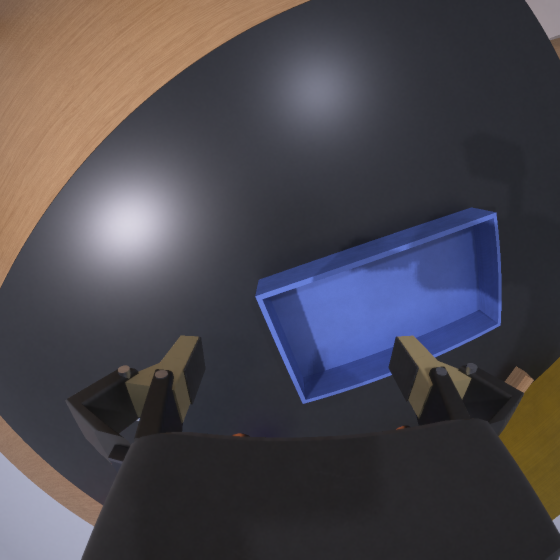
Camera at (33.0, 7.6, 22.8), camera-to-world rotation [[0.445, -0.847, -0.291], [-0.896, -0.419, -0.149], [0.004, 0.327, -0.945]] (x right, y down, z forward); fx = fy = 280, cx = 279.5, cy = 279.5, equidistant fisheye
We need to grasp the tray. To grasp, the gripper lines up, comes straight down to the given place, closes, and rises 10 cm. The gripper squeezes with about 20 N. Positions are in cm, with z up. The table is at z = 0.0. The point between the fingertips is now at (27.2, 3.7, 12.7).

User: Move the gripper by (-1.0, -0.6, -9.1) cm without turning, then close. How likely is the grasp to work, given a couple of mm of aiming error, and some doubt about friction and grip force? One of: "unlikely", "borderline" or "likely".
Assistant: borderline

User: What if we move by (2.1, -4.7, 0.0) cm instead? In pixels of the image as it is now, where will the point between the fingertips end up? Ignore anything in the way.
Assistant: (409, 353)

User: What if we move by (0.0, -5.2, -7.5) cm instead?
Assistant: (355, 321)

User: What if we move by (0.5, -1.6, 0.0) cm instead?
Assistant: (338, 359)

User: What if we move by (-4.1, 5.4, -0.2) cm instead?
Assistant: (162, 370)
